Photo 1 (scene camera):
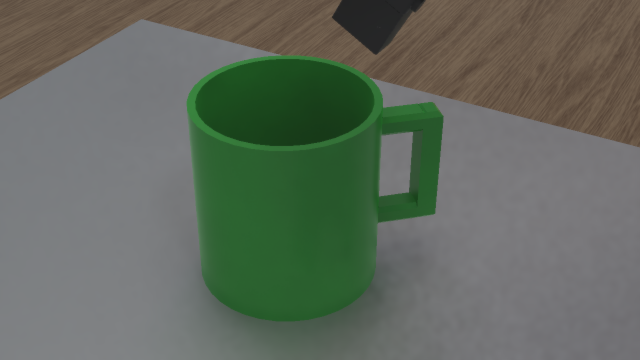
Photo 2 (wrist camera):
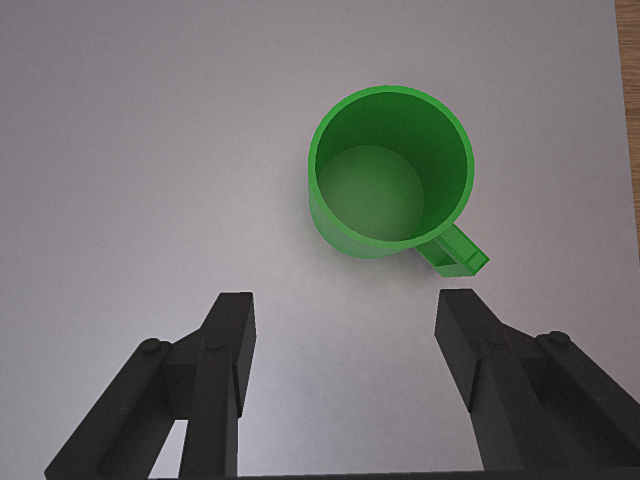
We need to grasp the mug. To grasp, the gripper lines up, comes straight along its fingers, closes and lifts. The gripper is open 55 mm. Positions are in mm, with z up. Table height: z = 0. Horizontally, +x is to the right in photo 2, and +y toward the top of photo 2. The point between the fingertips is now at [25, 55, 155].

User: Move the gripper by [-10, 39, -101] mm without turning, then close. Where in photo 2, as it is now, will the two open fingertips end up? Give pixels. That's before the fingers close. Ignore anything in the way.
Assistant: [262, 229] and [363, 227]

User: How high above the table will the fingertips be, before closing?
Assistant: 55 mm

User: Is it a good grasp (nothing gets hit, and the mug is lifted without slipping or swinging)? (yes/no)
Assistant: no
